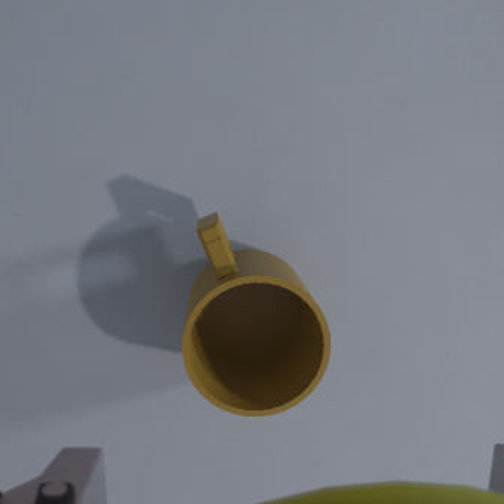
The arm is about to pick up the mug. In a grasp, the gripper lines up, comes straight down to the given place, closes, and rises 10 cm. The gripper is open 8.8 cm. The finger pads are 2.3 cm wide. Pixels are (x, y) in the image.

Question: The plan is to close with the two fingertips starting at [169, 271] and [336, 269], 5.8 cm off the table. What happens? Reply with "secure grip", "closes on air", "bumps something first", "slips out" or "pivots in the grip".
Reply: secure grip
